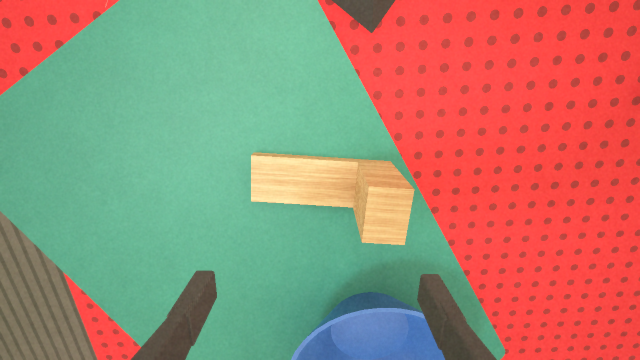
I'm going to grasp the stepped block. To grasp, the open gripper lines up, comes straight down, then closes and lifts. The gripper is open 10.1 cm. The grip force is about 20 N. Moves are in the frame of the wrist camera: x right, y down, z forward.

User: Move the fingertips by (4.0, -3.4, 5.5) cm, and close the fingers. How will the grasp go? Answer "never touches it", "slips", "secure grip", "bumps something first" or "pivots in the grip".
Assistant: secure grip
